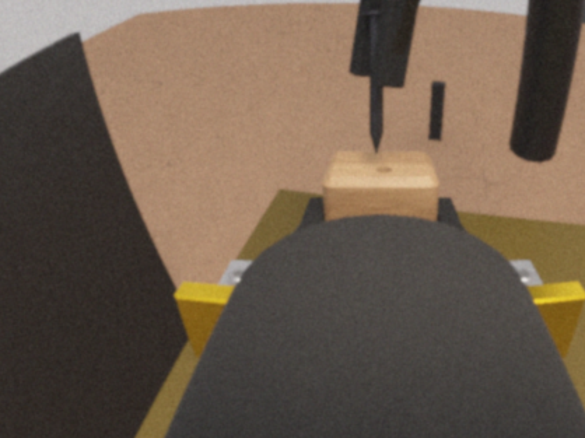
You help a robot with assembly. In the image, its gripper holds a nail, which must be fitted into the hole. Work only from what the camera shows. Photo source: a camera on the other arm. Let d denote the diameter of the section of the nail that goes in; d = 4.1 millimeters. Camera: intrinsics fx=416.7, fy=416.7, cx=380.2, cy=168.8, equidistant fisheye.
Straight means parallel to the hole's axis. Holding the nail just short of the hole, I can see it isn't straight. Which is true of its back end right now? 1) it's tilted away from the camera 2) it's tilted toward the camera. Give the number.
1

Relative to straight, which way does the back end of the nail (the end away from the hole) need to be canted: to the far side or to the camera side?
Camera side
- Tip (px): [376, 153]
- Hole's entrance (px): [383, 169]
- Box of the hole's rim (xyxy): [375, 166, 392, 172]
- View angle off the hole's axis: 69 degrees
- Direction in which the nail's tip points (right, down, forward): [0.00, 0.98, 0.22]
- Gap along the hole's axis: 0.51 cm
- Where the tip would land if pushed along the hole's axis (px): [376, 168]
